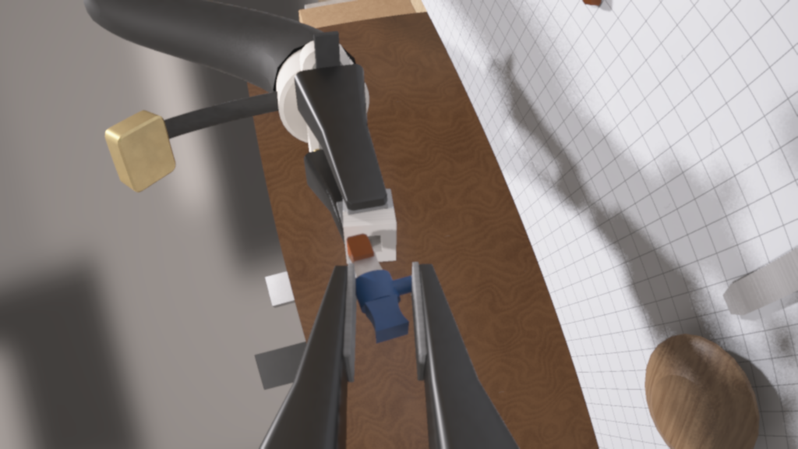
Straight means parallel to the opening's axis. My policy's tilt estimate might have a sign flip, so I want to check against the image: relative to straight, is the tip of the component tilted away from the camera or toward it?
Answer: The tip is tilted toward the camera.
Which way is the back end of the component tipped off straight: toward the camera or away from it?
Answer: The back end is tipped away from the camera.
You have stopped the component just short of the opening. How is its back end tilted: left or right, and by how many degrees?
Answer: Right, 13.4°
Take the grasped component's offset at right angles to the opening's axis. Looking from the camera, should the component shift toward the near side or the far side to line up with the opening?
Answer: Far side
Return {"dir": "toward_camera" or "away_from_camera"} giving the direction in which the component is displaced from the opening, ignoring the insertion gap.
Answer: {"dir": "toward_camera"}
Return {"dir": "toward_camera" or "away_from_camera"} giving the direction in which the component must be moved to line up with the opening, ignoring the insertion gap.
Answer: {"dir": "away_from_camera"}
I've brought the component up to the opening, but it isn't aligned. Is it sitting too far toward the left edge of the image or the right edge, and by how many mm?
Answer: The left edge, 6 mm
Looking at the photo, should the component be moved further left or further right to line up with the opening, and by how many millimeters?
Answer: Further right, 6 mm
